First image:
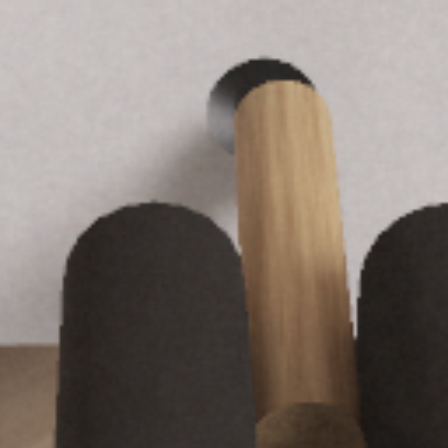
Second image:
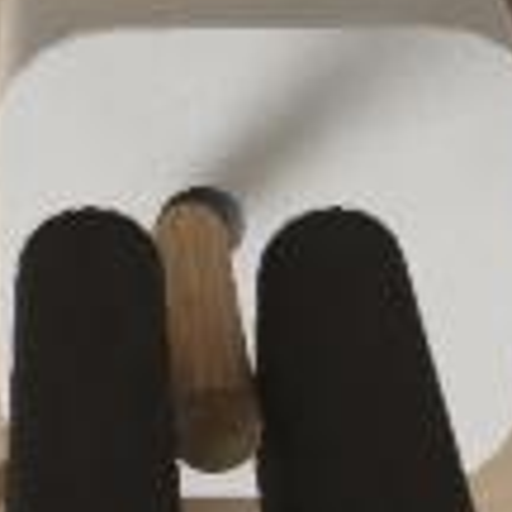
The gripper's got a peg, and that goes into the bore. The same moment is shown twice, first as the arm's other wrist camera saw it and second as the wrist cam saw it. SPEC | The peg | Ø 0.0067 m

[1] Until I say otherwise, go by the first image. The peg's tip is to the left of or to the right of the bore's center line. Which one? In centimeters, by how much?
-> right, 0.12 cm
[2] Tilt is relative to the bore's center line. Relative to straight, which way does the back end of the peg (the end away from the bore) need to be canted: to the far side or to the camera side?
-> Camera side
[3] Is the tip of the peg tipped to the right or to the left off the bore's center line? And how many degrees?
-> right, 1 degree
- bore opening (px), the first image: [263, 111]
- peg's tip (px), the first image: [282, 123]
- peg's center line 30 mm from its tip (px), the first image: [301, 377]
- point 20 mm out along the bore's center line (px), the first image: [276, 241]
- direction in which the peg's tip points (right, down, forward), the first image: [0.01, -0.58, 0.81]
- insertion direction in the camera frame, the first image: [0.00, -0.50, 0.87]
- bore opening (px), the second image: [200, 227]
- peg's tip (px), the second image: [187, 240]
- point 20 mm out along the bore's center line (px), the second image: [213, 341]
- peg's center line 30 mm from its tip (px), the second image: [208, 388]
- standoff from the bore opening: 0.22 cm
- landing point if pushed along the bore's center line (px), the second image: [186, 228]
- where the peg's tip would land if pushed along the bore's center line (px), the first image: [280, 110]
